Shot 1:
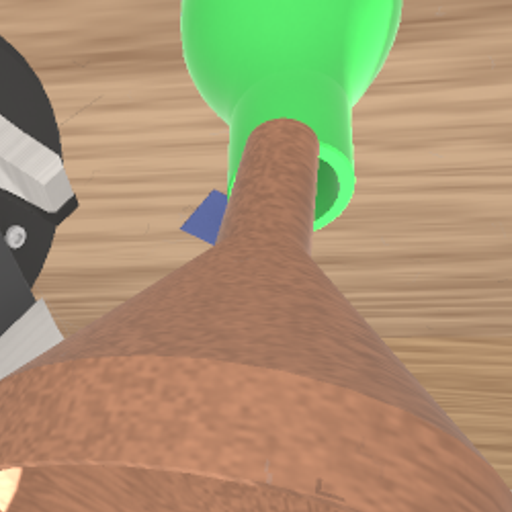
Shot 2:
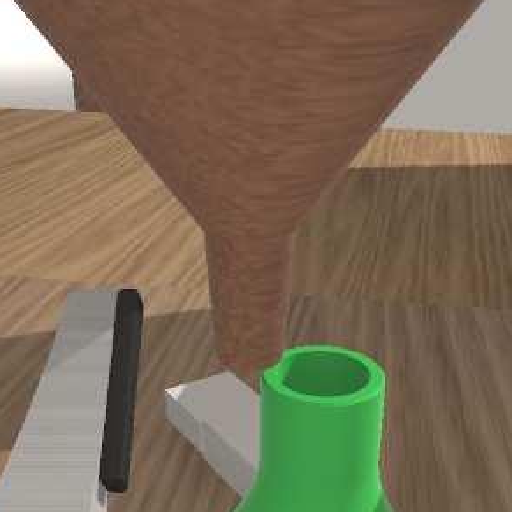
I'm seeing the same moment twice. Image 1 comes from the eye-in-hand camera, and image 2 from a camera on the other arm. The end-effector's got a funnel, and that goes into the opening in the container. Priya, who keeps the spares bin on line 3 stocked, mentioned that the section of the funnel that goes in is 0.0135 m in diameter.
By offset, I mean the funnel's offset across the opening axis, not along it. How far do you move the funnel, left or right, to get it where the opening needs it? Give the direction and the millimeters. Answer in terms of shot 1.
1.1 mm right
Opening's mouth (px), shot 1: [289, 193]
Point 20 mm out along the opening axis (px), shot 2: [328, 257]
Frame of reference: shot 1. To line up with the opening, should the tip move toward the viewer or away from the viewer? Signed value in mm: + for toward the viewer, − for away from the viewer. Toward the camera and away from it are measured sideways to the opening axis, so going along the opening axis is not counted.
-11.9
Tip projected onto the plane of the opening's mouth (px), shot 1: [281, 132]
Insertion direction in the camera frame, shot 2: [-0.01, 0.92, 0.39]
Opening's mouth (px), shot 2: [322, 372]
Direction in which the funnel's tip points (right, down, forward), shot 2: [-0.01, 0.86, 0.51]
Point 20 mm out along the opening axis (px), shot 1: [290, 288]
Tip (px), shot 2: [249, 352]
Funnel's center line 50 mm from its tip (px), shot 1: [226, 439]
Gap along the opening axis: 3.8 mm
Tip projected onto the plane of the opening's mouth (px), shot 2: [249, 373]
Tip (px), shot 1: [281, 149]
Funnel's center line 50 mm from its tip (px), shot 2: [249, 31]
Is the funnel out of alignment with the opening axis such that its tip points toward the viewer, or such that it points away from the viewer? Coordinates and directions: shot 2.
Away
